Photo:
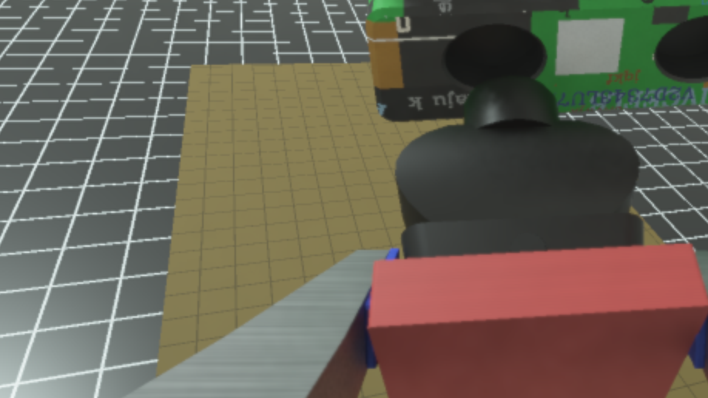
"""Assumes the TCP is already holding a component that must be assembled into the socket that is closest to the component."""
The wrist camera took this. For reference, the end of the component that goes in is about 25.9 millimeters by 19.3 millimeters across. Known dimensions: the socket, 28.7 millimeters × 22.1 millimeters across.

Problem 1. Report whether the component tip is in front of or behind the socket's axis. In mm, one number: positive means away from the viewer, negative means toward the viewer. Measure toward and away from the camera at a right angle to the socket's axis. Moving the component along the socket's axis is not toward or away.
5
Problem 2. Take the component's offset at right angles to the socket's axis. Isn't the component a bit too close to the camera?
No
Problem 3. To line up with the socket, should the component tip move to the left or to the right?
left
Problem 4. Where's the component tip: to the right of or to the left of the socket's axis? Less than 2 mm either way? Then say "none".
right
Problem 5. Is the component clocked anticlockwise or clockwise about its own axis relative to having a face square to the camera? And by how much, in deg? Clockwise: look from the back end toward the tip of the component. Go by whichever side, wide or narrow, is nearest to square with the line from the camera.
clockwise, 5 degrees
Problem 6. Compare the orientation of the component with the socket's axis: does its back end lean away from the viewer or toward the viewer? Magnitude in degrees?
away, 9 degrees
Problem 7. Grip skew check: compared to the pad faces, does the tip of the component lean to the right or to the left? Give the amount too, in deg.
left, 5 degrees
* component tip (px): (509,97)
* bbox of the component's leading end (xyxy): [469, 75, 549, 118]
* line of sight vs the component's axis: 46 degrees
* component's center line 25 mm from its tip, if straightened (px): (519,157)
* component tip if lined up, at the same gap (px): (498,84)
